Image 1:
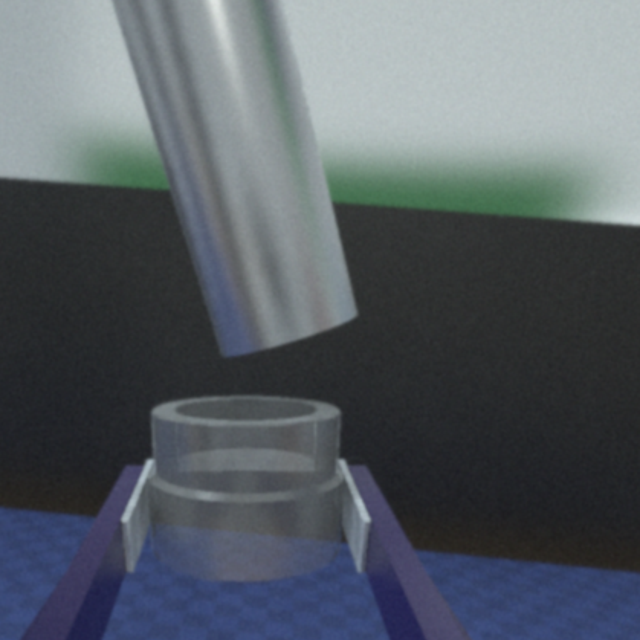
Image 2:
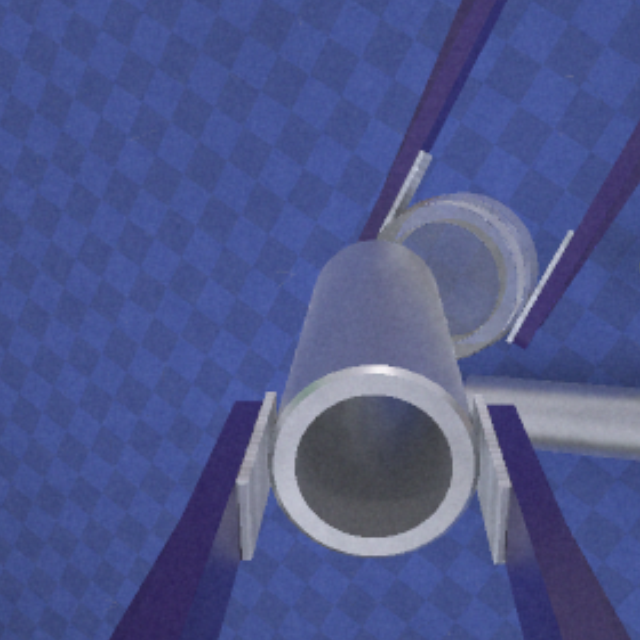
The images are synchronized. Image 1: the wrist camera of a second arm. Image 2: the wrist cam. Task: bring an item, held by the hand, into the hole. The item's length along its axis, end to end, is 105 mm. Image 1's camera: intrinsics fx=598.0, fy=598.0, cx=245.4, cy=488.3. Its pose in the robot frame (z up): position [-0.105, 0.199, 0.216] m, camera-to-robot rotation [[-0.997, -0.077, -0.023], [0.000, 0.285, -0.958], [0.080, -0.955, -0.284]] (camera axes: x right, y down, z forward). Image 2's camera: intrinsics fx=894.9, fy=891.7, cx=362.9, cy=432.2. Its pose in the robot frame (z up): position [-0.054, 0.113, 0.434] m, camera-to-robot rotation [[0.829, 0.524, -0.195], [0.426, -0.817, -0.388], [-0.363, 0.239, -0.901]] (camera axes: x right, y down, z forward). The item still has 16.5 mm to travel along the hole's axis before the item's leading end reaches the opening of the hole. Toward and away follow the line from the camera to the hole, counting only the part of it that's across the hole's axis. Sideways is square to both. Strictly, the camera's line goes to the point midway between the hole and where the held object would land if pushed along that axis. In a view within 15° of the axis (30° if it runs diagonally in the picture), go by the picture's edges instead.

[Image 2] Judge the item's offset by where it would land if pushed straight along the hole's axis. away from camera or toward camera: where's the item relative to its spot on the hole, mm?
away from camera, 12.9 mm
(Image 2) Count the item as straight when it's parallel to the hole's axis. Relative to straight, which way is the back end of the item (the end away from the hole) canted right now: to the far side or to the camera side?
Camera side
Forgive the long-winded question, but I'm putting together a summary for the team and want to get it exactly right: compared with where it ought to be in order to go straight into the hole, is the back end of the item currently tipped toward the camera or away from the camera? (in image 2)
Toward
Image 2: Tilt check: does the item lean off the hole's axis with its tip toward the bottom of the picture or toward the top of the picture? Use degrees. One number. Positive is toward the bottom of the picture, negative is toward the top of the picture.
-13
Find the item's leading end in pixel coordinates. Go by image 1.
(288, 334)
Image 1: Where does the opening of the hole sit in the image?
(245, 408)
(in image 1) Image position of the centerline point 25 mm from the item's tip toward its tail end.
(258, 225)
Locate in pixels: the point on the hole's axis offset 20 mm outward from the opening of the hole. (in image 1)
(245, 319)
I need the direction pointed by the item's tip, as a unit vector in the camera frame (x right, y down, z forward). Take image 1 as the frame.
[0.29, 0.90, 0.31]
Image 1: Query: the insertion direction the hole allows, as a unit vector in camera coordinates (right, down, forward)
[0.00, 0.96, 0.28]
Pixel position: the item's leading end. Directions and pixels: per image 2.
(375, 303)
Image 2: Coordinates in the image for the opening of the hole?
(438, 284)
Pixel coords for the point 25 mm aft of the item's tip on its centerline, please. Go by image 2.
(375, 329)
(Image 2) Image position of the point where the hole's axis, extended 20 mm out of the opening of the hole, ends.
(420, 295)
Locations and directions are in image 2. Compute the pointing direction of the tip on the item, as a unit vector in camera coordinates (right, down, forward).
[0.02, -0.38, 0.92]
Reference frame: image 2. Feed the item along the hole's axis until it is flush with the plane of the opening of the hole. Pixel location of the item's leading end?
(392, 294)
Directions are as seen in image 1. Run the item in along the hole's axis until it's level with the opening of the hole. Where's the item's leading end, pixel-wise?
(286, 403)
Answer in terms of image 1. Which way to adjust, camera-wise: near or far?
Near.
